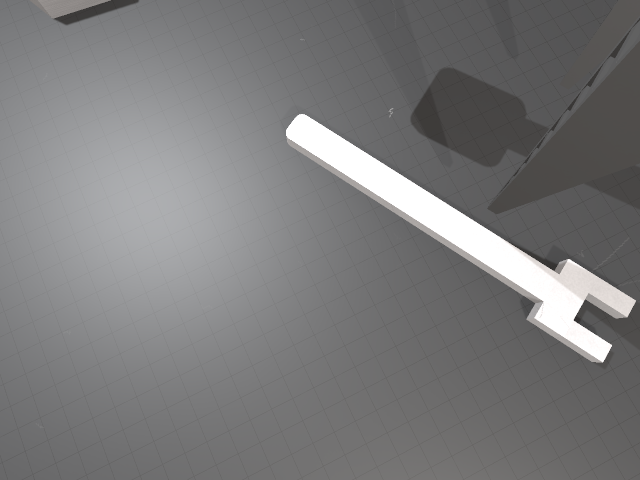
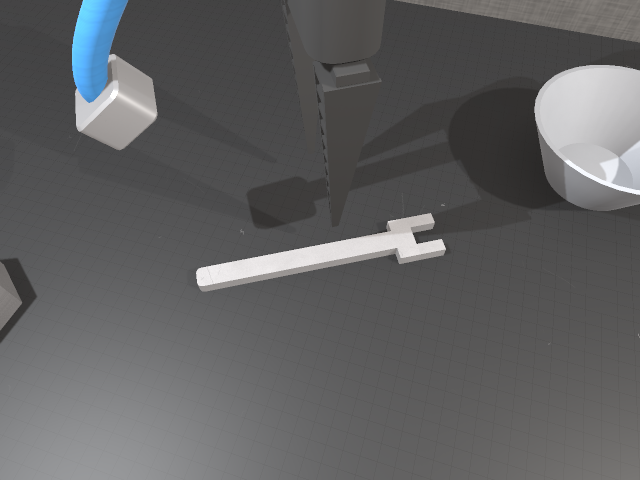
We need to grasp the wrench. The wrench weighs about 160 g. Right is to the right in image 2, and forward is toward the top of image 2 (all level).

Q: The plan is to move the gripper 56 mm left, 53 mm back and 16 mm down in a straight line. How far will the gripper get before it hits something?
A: All the way
